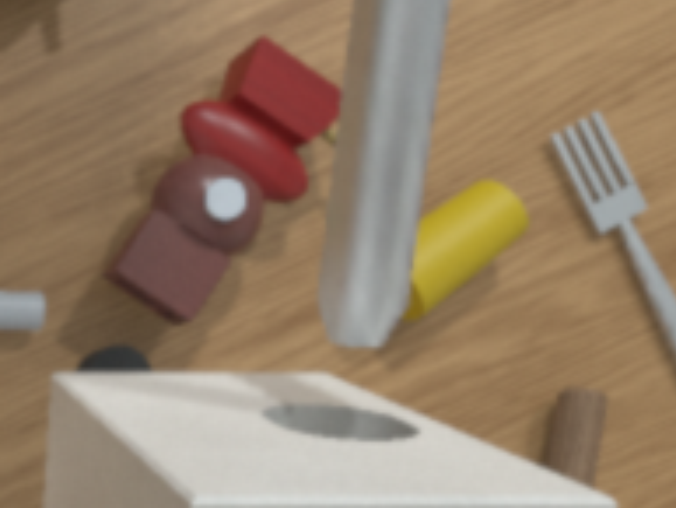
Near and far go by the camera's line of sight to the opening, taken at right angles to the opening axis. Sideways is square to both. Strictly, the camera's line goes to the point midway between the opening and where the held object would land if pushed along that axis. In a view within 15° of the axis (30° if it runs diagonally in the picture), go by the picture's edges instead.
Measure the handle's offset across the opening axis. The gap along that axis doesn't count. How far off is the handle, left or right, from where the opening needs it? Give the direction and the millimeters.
0.7 mm right
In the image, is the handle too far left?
No
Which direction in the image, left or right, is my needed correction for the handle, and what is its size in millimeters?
Left, 0.7 mm
